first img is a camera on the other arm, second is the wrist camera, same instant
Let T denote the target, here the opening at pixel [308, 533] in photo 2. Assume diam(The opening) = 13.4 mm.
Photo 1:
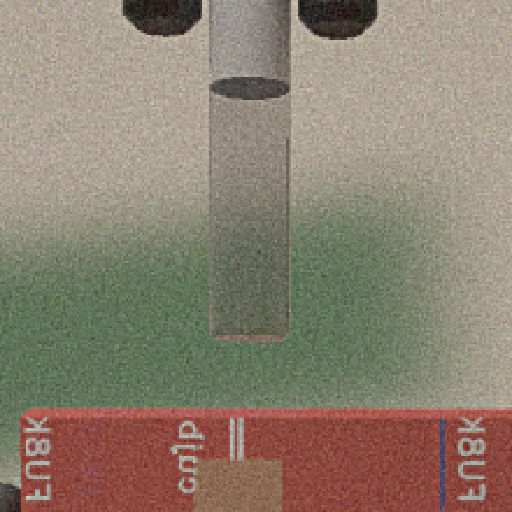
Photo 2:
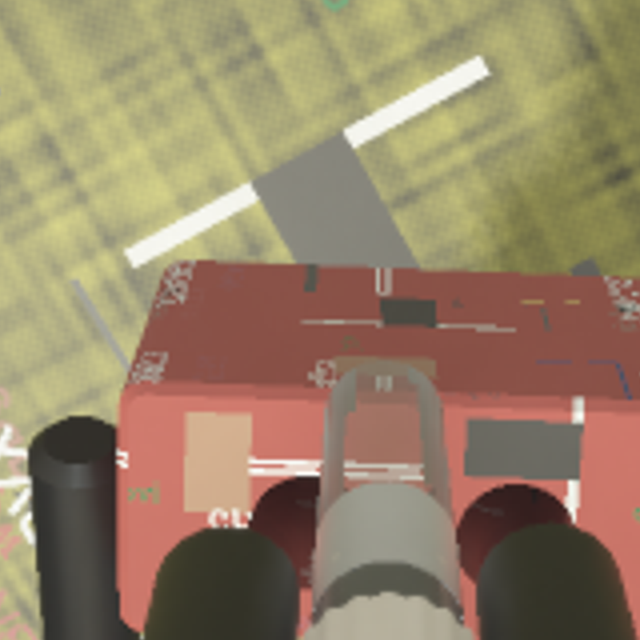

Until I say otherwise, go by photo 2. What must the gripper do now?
Move the held test tube 7.4 mm left and 17.7 mm away from the camera. Then push it straight in.
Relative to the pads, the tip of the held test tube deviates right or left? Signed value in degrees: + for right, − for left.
0
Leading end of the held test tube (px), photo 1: x=249, y=338
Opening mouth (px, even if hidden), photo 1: x=188, y=412
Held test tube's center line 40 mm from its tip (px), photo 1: x=249, y=71
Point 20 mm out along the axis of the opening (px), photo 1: x=188, y=267
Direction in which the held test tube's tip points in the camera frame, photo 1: [0.00, 1.00, 0.03]
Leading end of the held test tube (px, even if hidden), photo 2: x=383, y=415
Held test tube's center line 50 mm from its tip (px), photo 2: x=387, y=603
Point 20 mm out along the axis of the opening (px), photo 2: x=303, y=603
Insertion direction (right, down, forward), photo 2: [0.01, -0.40, 0.92]
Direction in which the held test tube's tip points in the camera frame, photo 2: [0.00, -0.40, 0.92]
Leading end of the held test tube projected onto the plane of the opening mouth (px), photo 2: x=383, y=380
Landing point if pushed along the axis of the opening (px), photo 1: x=249, y=417
